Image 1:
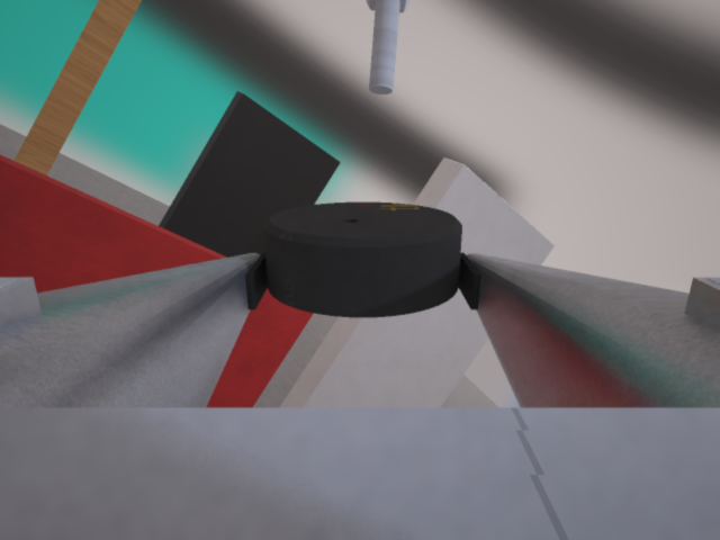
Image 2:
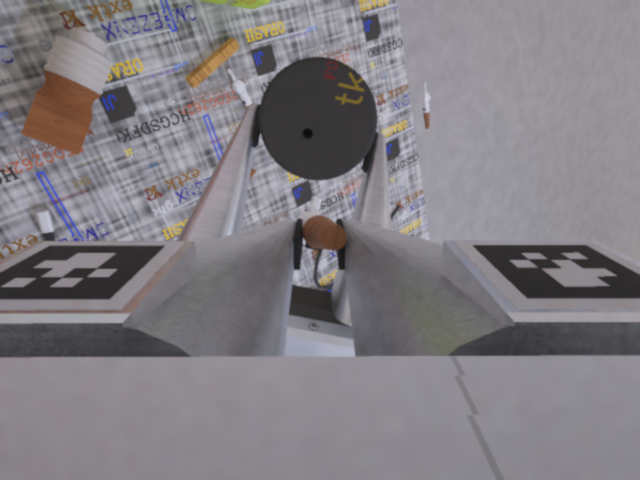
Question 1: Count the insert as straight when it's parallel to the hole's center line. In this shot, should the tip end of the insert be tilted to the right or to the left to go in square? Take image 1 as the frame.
It should be tilted to the right.

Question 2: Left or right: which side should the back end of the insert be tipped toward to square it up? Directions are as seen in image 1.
Left

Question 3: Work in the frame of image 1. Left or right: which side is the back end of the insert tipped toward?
Right

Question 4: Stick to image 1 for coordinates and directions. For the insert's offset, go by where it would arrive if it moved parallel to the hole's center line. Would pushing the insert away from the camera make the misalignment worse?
No

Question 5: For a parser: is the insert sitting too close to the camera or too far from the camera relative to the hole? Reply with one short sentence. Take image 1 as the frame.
It is too close to the camera.

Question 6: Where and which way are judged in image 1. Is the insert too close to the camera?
Yes.

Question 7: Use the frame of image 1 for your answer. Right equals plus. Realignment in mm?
-5.6 mm

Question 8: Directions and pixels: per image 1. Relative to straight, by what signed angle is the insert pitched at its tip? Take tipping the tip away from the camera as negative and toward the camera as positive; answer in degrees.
+16°

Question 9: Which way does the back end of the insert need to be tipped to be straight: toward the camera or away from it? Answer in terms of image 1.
The back end needs to be tipped toward the camera.

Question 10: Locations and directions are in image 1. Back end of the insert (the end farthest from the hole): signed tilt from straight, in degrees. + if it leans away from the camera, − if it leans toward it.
16°
